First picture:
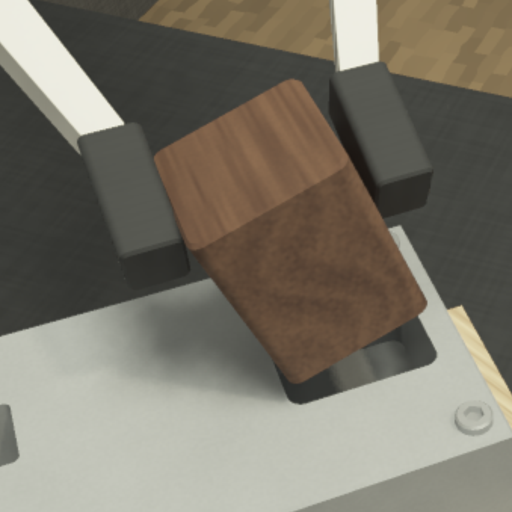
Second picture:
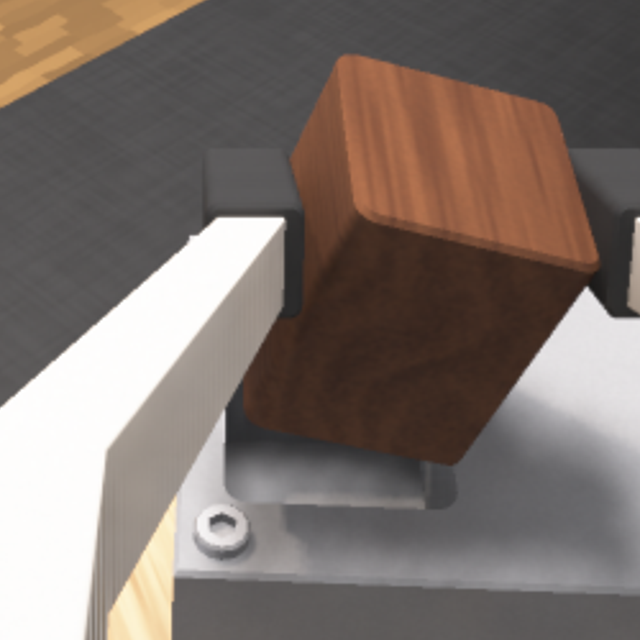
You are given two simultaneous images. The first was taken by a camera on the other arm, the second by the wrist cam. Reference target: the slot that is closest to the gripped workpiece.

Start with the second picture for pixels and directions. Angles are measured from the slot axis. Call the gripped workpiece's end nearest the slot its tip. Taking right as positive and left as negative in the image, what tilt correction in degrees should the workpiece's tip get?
17°

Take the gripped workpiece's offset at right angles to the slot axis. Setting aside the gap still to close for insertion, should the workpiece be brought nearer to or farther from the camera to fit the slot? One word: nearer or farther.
nearer

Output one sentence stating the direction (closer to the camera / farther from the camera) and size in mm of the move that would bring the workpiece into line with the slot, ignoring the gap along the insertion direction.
Move it 1 mm closer to the camera.

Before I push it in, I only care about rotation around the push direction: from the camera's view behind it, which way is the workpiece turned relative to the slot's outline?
Counterclockwise

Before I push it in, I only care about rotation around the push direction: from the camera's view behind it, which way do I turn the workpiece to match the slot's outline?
Clockwise
